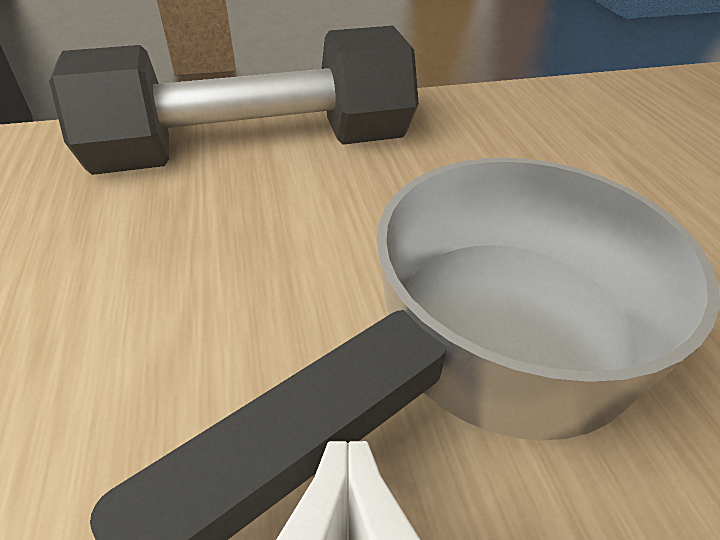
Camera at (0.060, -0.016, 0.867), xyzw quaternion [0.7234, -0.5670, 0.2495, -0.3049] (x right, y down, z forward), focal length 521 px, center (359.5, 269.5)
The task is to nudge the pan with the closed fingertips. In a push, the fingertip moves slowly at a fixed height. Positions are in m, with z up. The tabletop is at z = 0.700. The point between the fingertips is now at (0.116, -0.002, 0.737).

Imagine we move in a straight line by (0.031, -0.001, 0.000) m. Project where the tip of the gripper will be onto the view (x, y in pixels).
(376, 383)

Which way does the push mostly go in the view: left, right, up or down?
up

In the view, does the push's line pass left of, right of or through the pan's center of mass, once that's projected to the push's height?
Left of it

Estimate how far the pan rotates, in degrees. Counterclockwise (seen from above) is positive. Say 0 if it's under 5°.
-8

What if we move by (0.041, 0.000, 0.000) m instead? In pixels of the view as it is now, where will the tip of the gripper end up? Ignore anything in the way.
(381, 356)

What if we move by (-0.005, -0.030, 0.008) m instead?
(470, 519)

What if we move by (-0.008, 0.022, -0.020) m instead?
(263, 525)

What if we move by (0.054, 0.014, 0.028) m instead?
(348, 253)
